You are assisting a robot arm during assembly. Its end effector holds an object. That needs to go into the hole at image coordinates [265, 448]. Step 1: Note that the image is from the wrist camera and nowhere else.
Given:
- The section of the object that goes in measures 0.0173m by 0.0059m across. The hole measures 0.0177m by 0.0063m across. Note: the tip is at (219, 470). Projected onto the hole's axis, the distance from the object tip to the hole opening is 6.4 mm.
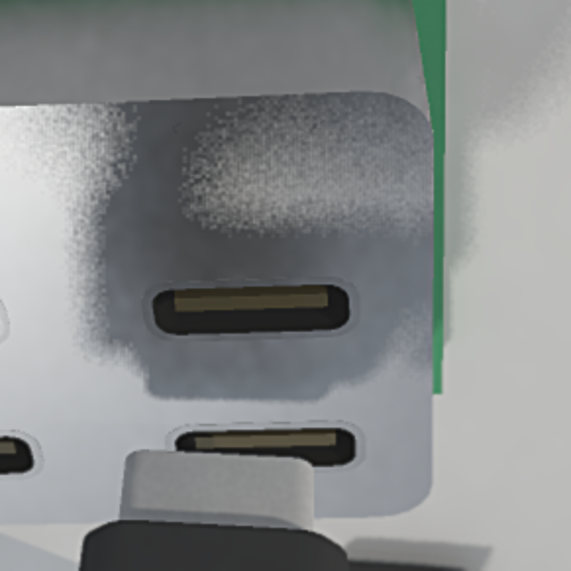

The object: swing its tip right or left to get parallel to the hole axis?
left
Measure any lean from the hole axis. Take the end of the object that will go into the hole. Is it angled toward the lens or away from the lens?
Toward the lens
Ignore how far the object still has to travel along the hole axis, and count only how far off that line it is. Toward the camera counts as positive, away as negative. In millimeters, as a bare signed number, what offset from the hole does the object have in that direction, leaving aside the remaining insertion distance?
6.1
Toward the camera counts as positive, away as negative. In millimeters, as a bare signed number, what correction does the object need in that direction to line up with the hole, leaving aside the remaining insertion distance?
-6.1
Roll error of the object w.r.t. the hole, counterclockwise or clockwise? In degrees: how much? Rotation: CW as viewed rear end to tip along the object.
5° clockwise
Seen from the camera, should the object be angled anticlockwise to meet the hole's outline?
Yes
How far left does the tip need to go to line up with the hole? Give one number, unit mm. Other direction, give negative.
-4.4
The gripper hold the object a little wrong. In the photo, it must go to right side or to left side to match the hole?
Right side
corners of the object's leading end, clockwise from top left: (124, 446), (314, 457), (311, 492), (126, 482)
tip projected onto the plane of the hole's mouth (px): (220, 409)
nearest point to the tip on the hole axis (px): (265, 509)
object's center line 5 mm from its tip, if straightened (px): (217, 521)
